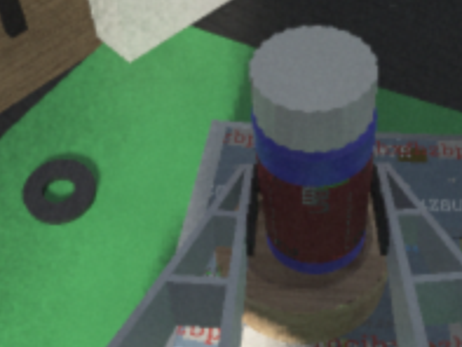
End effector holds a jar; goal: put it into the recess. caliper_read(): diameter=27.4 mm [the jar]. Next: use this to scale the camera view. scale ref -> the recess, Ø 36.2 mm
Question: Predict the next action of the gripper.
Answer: Shift the jar 3.4 mm left. Then guide it straight in.
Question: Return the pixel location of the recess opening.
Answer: (303, 231)
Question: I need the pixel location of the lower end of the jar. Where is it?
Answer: (315, 235)
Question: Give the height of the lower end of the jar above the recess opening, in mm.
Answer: 2.5
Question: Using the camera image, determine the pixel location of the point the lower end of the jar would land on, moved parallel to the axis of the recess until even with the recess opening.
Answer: (315, 239)
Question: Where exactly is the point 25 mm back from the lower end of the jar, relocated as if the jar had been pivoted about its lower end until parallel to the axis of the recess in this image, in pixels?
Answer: (317, 184)
